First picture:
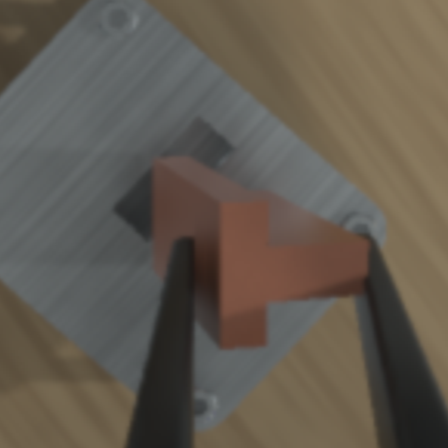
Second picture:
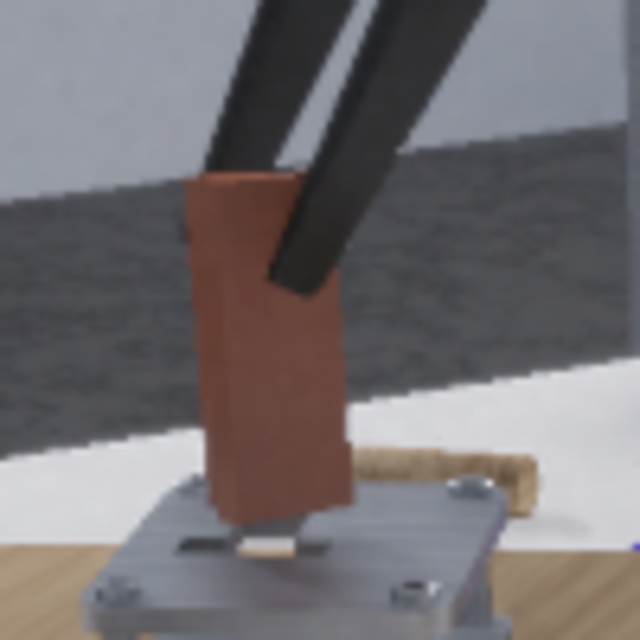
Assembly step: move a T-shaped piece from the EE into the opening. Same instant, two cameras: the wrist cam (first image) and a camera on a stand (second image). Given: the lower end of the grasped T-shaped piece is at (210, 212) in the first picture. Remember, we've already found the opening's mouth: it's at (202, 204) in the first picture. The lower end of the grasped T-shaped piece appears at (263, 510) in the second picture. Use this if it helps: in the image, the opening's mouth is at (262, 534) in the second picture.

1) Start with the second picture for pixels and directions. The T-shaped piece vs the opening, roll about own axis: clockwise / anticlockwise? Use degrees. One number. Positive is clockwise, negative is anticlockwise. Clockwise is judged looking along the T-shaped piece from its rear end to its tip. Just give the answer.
-42.1
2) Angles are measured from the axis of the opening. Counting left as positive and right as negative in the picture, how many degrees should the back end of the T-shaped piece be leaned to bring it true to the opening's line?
-2.1°
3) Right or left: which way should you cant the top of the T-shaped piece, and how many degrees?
Right, 2.1 degrees
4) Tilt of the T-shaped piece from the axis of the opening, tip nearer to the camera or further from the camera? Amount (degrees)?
7.0 deg nearer
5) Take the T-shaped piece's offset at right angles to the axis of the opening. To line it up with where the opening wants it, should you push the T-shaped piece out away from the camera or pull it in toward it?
Pull in
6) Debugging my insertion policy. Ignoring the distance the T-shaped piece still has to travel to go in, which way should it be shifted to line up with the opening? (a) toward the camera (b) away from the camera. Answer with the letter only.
a
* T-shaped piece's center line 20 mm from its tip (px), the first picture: (240, 234)
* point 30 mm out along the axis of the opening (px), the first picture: (222, 231)
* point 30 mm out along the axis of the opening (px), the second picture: (254, 330)
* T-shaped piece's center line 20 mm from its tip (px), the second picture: (253, 372)
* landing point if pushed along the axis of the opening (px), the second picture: (264, 531)
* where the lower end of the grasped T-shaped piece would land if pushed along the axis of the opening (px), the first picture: (208, 210)
